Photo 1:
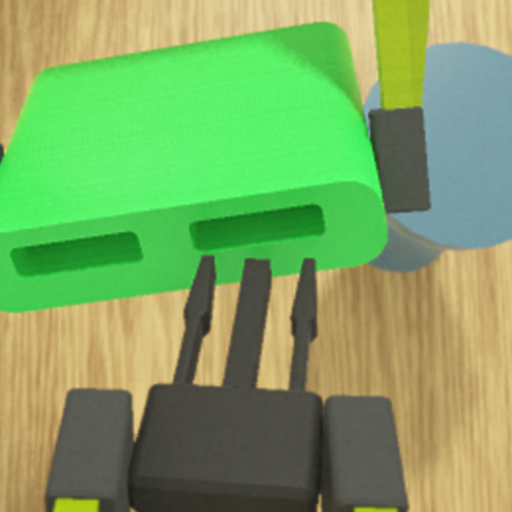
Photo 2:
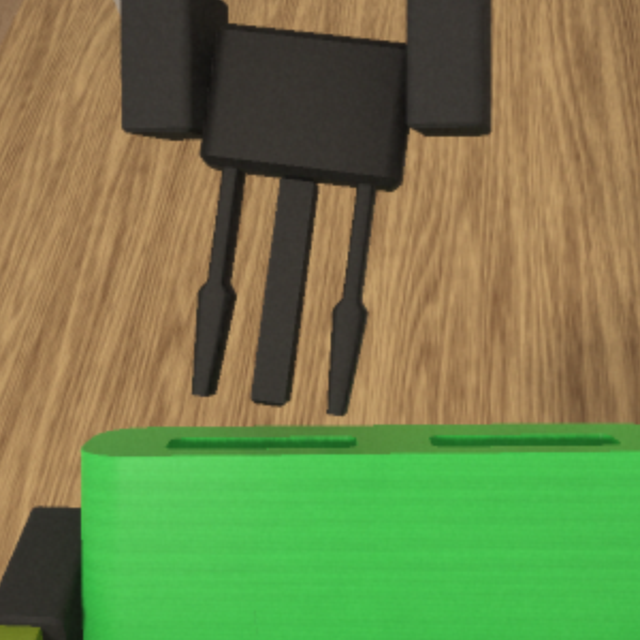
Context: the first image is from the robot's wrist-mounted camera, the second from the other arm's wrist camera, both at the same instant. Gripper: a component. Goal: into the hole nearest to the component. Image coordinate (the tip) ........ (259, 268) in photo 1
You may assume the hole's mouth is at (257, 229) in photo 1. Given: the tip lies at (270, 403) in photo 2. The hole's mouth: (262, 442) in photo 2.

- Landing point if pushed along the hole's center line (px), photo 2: (270, 433)
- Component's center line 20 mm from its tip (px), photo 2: (292, 239)
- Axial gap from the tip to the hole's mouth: 3.6 mm
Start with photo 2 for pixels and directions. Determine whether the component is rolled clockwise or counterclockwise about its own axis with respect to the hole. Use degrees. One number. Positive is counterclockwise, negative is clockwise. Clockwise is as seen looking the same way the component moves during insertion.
-7
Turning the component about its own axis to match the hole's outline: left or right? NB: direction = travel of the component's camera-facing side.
Right
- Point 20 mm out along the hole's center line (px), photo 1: (258, 309)
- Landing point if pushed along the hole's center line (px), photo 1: (258, 254)
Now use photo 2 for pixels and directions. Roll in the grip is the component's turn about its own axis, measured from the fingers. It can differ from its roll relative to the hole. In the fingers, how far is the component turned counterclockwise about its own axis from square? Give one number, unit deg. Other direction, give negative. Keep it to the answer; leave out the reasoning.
5
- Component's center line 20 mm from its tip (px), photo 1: (243, 361)
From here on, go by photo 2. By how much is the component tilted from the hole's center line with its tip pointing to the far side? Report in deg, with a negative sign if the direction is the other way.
-3
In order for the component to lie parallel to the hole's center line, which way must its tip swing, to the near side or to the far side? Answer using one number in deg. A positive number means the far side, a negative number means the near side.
3
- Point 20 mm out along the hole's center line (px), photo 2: (261, 270)
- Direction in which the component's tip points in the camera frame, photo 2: [-0.13, 0.99, -0.03]
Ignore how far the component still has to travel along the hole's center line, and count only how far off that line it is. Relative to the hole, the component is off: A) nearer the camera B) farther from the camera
B
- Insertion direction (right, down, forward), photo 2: [0.00, 1.00, 0.03]
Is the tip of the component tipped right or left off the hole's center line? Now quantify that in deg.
8° left
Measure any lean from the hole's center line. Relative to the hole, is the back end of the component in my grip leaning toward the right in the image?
Yes
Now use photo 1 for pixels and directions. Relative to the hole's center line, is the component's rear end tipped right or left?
Left
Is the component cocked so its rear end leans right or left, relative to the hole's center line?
Left
